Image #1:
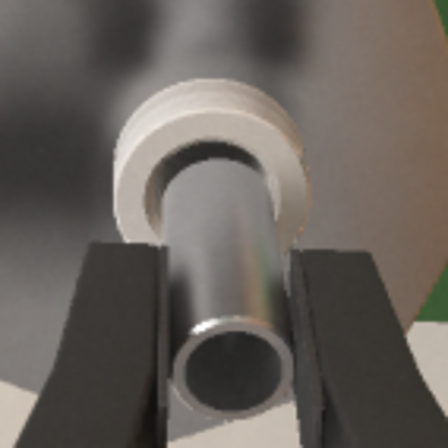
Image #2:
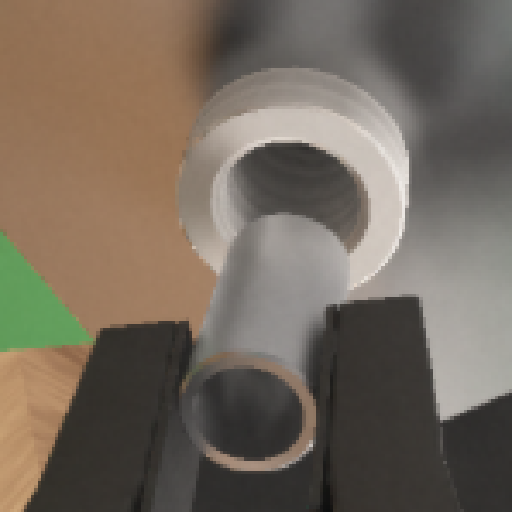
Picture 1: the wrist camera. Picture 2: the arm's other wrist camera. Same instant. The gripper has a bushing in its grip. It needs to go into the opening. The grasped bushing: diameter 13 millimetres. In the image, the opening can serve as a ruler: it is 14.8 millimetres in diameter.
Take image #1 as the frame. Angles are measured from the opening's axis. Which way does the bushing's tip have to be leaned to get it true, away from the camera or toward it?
Away
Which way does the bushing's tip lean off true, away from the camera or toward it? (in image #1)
Toward
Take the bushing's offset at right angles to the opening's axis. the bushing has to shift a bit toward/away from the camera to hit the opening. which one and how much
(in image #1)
away, 3.2 mm
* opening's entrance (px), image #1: [212, 199]
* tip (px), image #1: [217, 206]
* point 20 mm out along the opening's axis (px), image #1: [220, 294]
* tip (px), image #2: [288, 270]
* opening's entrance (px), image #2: [290, 207]
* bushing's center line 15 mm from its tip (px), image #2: [268, 343]
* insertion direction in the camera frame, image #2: [0.02, -0.60, 0.80]
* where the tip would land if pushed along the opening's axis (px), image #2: [295, 234]
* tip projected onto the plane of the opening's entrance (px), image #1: [214, 175]
